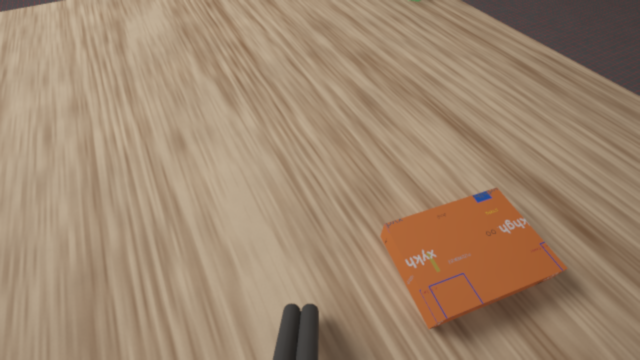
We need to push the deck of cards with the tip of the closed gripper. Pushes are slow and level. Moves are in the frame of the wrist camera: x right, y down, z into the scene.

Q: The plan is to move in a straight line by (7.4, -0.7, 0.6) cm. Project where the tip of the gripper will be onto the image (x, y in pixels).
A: (429, 295)

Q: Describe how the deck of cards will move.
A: It slides, and turns counterclockwise by about 10° (seen from above).
